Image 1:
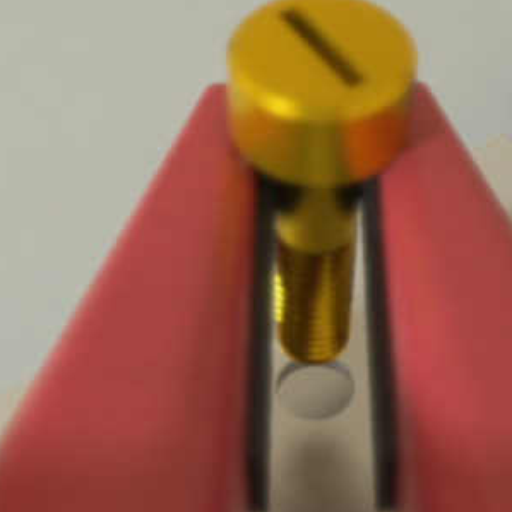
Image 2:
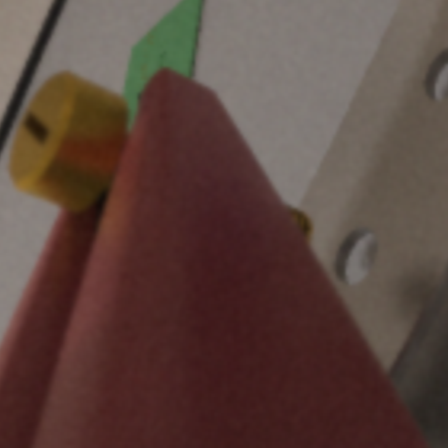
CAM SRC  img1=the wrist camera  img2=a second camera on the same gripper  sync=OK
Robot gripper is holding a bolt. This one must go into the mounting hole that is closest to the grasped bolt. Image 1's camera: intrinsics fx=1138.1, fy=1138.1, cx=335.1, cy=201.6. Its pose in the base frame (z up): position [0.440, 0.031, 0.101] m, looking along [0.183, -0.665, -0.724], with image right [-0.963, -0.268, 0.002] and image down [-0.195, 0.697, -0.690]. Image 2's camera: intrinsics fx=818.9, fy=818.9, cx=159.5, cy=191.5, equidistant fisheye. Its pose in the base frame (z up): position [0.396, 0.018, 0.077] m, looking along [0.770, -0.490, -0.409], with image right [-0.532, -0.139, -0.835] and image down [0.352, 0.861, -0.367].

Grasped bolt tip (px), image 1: [312, 335]
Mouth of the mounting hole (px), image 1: [315, 386]
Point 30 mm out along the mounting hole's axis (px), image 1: [310, 130]
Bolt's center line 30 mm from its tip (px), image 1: [322, 52]
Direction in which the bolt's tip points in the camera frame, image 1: [-0.03, 0.65, 0.76]
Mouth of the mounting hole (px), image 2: [355, 255]
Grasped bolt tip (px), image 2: [294, 238]
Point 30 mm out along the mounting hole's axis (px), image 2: [126, 151]
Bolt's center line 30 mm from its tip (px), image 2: [41, 129]
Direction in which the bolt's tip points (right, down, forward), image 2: [0.82, 0.34, 0.46]
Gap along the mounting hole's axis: 9.3 mm
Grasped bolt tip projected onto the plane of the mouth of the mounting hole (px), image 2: [357, 267]
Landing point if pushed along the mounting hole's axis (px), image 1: [314, 401]

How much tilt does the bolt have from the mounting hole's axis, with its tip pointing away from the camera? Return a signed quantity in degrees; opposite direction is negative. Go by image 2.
4

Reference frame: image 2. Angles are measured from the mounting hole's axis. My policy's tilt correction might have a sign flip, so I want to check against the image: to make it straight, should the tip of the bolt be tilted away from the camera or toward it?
The tip should be tilted toward the camera.

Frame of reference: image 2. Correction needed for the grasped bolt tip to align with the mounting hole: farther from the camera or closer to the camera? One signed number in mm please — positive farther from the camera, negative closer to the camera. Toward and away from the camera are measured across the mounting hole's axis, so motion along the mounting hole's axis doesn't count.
1.1

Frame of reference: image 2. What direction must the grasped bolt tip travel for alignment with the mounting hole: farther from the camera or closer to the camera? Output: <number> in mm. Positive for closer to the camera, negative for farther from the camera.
-1.1

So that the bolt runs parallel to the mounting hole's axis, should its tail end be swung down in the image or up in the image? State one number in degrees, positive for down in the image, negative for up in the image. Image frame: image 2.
-1
